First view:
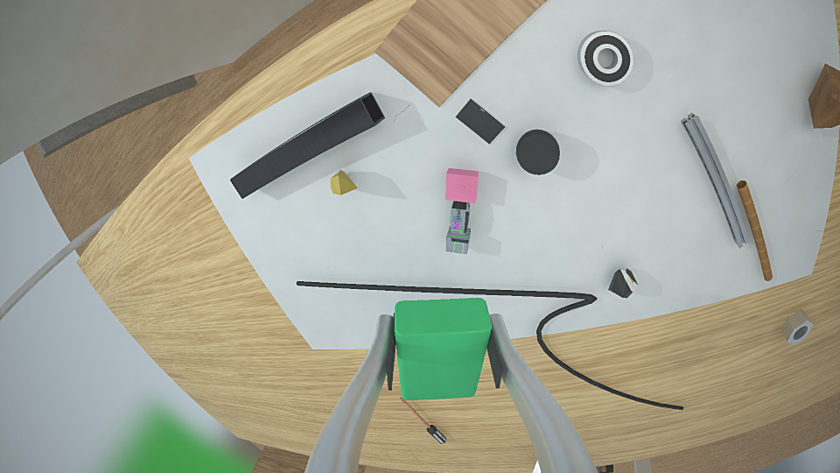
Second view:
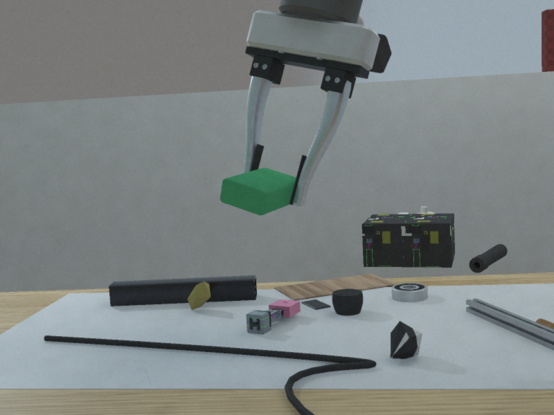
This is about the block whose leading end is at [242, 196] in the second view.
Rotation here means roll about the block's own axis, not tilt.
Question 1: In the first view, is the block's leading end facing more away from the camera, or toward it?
Away
